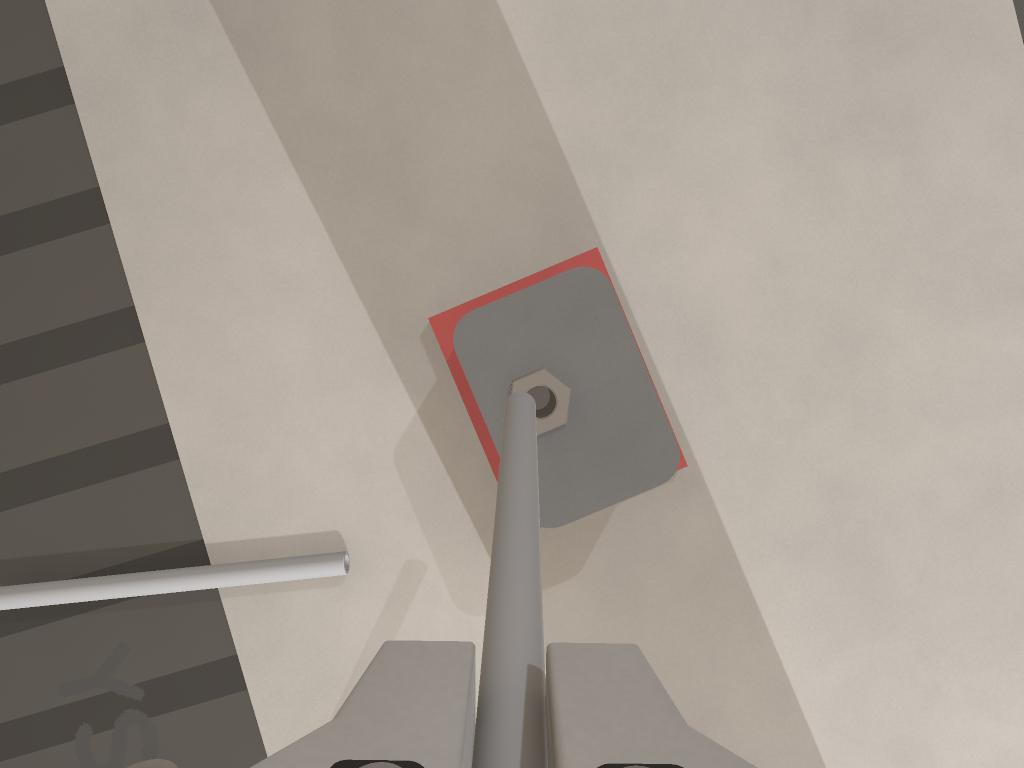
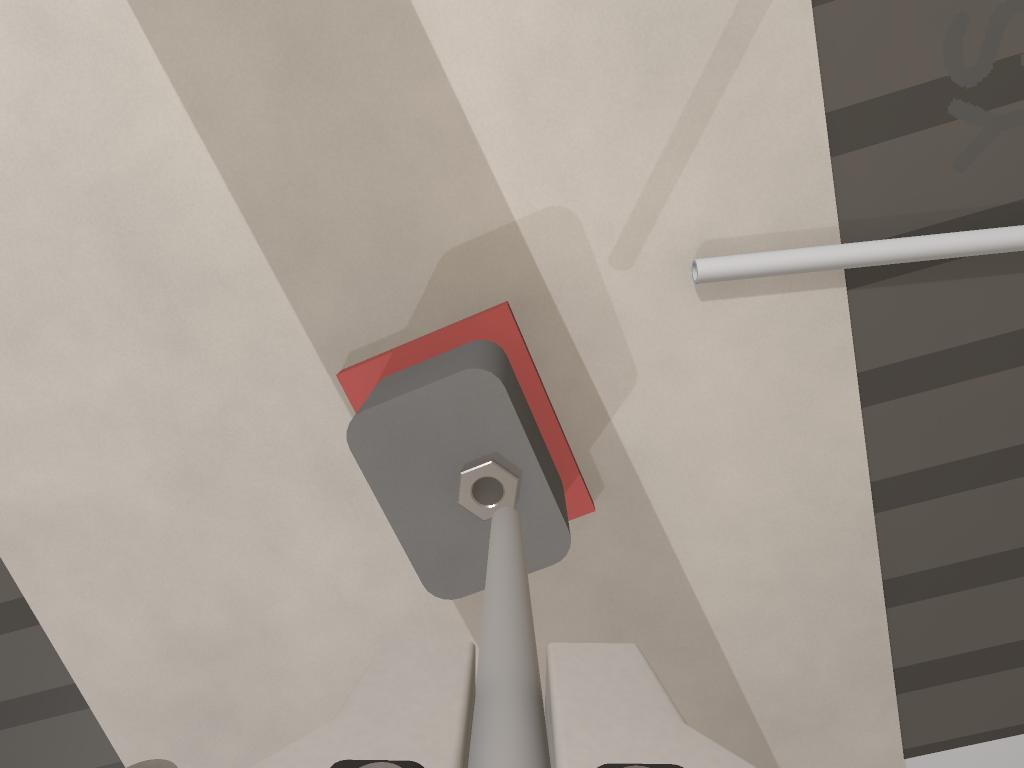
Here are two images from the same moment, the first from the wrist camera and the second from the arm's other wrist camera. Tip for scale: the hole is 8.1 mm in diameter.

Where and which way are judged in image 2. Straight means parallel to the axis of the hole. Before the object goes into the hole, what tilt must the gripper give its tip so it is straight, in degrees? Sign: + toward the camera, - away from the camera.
+18°
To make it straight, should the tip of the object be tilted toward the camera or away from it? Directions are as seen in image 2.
The tip should be tilted 18° toward the camera.
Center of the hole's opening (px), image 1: x=540, y=402
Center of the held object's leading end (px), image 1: x=520, y=405
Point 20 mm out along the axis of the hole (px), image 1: x=543, y=407
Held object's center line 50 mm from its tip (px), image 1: x=517, y=526
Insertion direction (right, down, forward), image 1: [0.00, -0.03, 1.00]
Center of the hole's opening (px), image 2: x=487, y=492
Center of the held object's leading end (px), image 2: x=506, y=521
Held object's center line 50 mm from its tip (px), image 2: x=507, y=592
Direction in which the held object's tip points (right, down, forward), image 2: [-0.01, 0.00, 1.00]
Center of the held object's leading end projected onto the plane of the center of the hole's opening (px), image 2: x=507, y=492
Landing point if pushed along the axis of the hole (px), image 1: x=519, y=401
